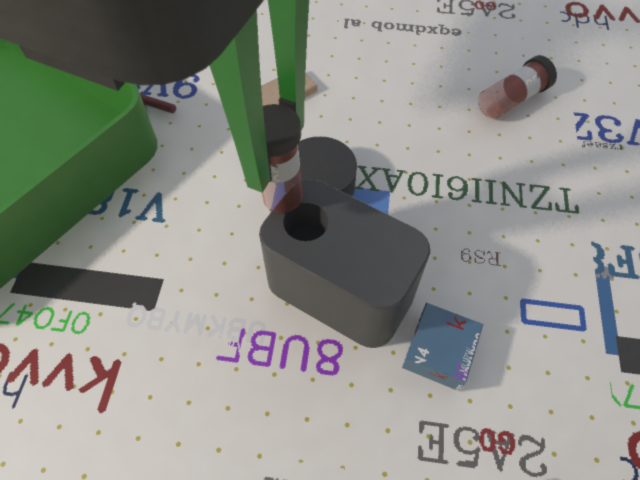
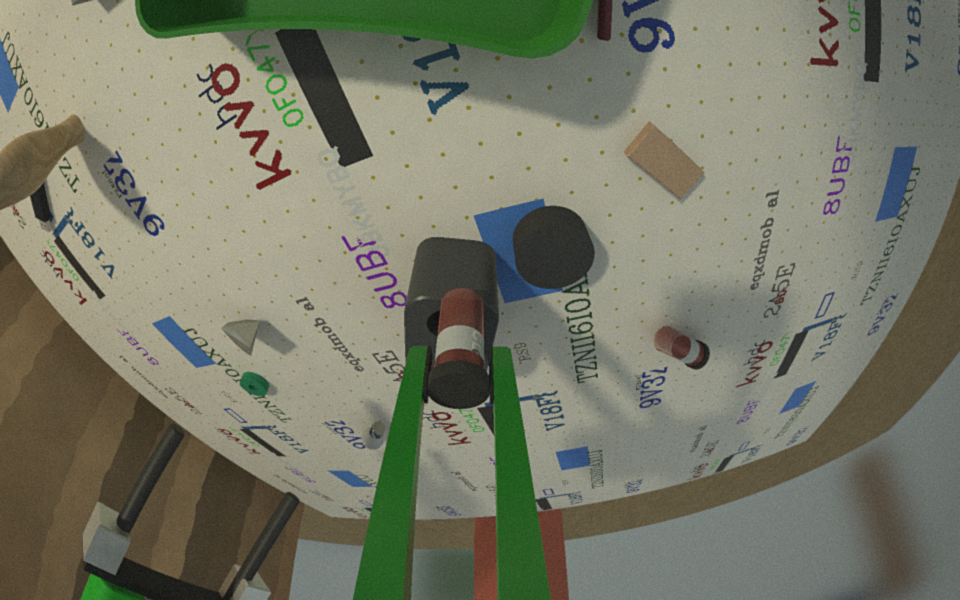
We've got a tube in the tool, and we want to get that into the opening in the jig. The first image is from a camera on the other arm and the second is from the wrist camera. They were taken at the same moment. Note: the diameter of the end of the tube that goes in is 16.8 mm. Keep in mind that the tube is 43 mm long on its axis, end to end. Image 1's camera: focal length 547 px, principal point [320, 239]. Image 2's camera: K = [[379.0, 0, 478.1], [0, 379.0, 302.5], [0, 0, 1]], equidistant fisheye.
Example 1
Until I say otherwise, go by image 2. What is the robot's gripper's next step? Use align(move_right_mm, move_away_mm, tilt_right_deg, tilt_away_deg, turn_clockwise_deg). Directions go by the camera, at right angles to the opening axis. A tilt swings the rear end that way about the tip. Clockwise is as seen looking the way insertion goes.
align(-5.3, 14.2, 0, 2, 0)
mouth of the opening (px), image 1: [305, 221]
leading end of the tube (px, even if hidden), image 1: [282, 197]
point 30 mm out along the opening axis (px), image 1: [304, 177]
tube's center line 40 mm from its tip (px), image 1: [272, 131]
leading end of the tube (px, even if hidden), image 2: [462, 302]
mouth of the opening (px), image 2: [448, 324]
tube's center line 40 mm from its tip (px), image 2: [458, 384]
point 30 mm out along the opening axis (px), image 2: [443, 383]
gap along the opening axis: 0 mm
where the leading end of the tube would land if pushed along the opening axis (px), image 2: [462, 301]
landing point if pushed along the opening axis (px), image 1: [283, 198]
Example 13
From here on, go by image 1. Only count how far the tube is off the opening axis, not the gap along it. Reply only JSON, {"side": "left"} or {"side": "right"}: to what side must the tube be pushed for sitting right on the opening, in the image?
{"side": "right"}
